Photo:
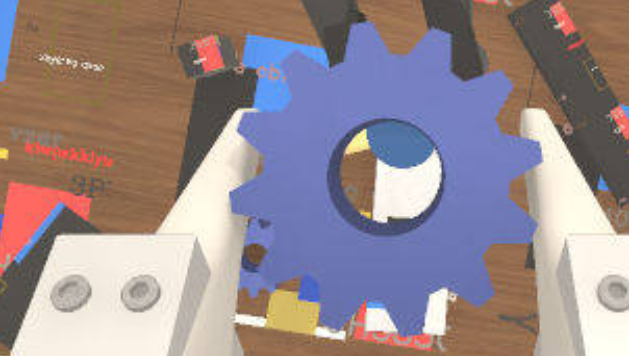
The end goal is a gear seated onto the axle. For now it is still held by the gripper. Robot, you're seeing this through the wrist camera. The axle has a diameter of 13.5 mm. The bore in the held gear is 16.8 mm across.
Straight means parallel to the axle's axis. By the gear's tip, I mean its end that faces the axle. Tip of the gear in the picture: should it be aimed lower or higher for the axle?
higher

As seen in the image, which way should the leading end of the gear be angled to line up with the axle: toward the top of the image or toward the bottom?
top

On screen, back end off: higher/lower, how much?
Higher, 12°

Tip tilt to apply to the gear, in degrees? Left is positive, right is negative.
-9°

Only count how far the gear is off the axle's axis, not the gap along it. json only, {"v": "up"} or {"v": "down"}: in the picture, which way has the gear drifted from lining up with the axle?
{"v": "down"}

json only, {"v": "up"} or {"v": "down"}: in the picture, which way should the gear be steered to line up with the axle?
{"v": "up"}
